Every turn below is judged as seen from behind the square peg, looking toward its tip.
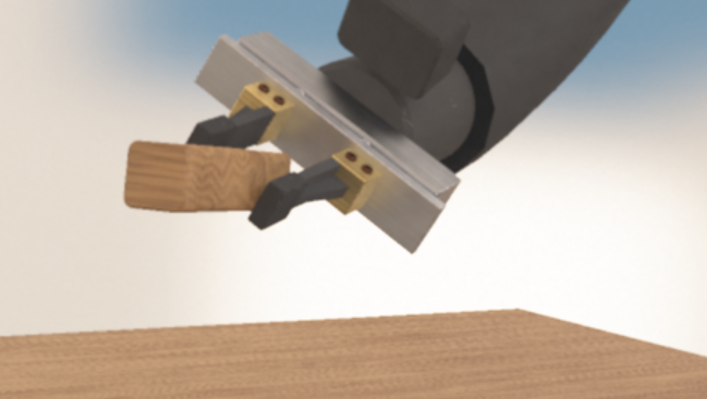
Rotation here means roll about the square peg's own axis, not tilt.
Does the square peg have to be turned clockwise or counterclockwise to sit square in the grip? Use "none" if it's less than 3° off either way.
counterclockwise
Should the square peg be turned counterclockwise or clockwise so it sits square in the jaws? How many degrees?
counterclockwise, 32°
